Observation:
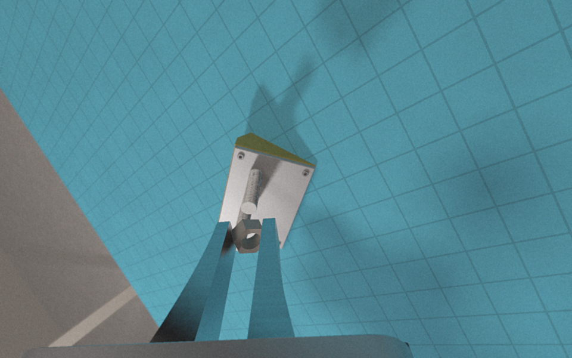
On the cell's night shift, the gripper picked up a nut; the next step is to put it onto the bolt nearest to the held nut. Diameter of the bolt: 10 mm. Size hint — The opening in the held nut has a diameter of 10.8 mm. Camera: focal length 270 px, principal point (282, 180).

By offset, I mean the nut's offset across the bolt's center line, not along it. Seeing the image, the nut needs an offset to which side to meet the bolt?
The left
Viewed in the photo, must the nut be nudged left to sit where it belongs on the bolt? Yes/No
Yes
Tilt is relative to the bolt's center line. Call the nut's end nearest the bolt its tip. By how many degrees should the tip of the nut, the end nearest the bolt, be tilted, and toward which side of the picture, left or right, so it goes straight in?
20.4° to the right
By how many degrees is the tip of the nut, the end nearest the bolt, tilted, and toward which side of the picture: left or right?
20.4° to the left
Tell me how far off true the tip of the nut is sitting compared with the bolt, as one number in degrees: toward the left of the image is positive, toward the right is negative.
20.4°
